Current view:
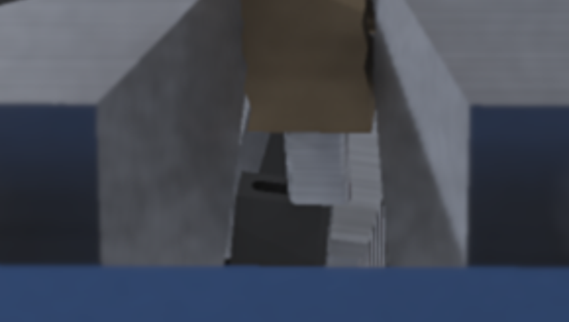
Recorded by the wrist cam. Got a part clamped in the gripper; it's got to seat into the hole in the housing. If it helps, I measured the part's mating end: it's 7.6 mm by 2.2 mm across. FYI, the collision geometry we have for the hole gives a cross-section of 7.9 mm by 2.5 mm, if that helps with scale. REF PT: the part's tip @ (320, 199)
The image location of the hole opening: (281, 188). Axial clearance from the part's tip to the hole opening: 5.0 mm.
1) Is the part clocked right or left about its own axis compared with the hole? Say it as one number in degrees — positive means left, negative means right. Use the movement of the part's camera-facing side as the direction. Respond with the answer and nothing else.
3

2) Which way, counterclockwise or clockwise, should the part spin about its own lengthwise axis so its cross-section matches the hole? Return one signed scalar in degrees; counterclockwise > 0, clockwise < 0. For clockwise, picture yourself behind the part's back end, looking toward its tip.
3

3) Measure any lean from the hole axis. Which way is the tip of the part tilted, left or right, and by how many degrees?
Right, 9 degrees

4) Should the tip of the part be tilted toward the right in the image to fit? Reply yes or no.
no

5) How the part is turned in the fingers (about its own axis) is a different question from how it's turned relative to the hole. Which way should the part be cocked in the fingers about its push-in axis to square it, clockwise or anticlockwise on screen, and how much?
anticlockwise, 7°

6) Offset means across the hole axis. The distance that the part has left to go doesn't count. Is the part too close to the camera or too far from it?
Too close

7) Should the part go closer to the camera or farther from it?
Farther
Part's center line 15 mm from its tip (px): (313, 88)
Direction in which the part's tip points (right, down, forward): [0.06, 0.95, 0.31]
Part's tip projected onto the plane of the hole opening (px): (316, 234)
